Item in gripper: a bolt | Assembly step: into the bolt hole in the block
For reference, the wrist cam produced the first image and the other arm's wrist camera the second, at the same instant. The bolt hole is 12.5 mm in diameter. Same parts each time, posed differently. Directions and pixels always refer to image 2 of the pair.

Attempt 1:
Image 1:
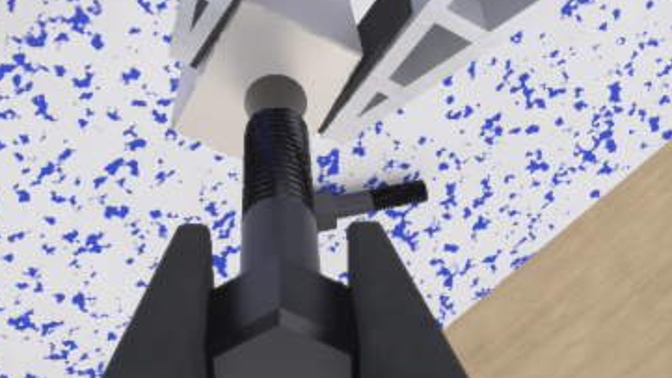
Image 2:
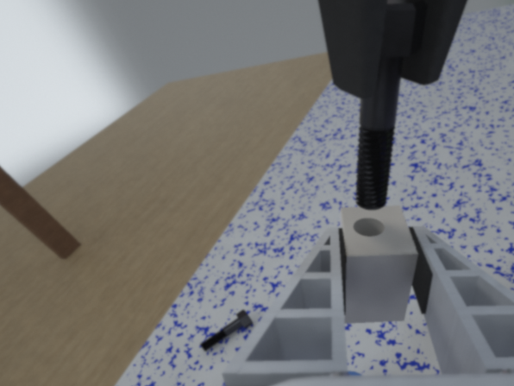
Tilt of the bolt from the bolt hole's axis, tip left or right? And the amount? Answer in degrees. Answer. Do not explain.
0°
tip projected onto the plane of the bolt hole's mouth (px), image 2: [368, 226]

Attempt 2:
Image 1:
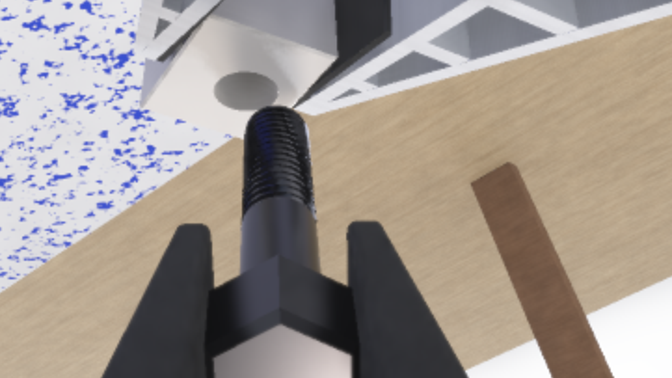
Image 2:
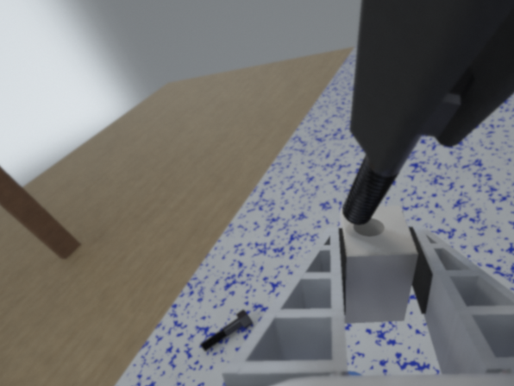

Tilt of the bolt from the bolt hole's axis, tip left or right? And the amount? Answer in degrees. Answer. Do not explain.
15° left
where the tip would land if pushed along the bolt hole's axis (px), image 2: [355, 230]

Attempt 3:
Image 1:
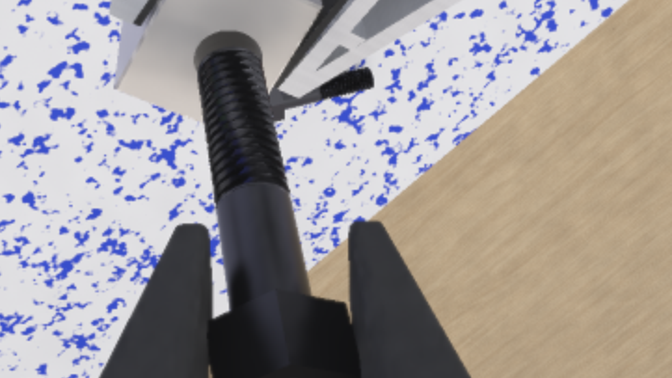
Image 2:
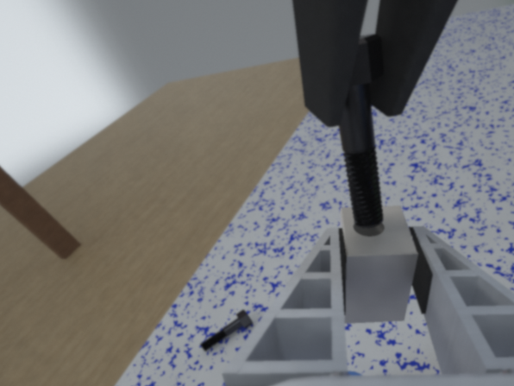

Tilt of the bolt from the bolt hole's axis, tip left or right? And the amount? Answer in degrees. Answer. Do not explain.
11° right
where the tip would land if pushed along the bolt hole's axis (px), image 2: [368, 226]
